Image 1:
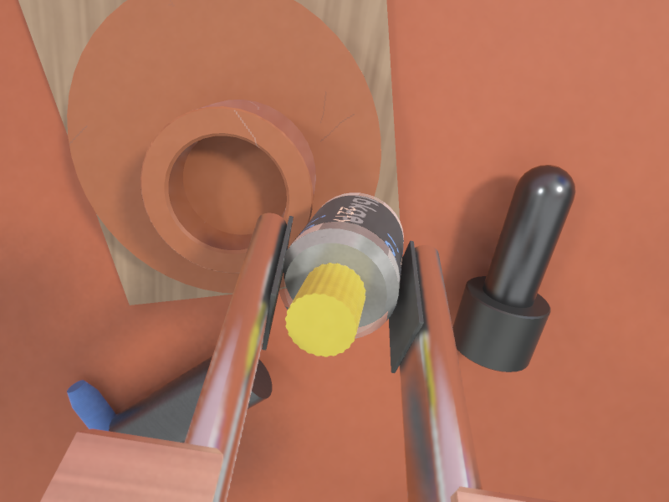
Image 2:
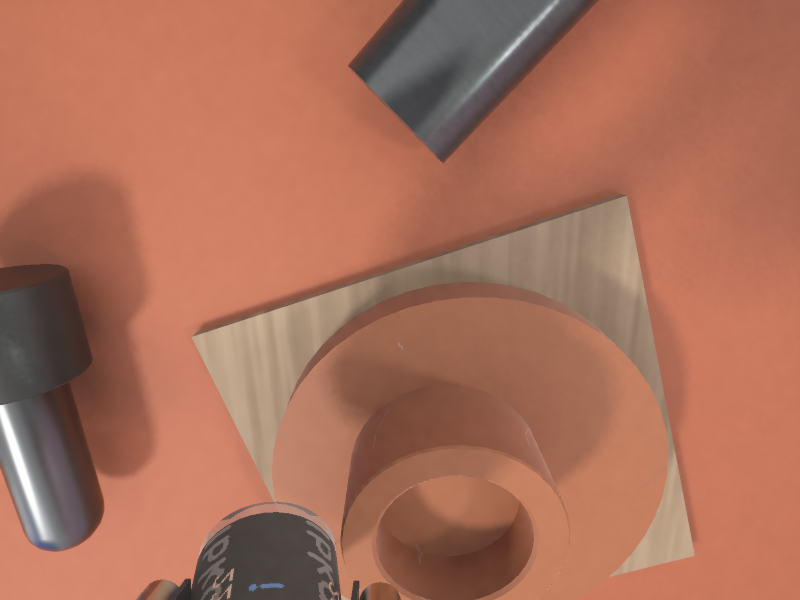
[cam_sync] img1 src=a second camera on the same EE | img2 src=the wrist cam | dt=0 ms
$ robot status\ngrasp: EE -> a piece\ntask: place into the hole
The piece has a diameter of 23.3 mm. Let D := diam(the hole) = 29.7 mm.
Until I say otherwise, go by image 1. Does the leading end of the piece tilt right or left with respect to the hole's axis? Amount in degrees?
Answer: right, 11 deg
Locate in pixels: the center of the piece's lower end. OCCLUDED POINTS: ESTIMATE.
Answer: (357, 236)
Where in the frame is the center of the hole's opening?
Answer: (227, 197)
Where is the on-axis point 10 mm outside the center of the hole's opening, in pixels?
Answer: (217, 209)
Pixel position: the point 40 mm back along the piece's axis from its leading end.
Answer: (324, 317)
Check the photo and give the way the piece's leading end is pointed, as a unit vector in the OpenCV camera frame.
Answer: [0.19, -0.37, 0.91]
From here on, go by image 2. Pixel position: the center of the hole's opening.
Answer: (455, 545)
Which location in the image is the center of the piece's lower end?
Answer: (269, 548)
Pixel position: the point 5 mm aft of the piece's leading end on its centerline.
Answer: (268, 571)
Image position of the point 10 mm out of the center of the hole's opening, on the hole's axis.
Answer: (461, 591)
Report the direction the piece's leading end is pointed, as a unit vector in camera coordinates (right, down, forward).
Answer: [-0.19, -0.30, 0.93]
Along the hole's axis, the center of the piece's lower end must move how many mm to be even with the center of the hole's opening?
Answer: 3.4 mm
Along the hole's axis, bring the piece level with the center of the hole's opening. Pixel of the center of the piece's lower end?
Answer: (273, 534)
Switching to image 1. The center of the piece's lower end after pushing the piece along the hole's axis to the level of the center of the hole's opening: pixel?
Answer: (356, 231)
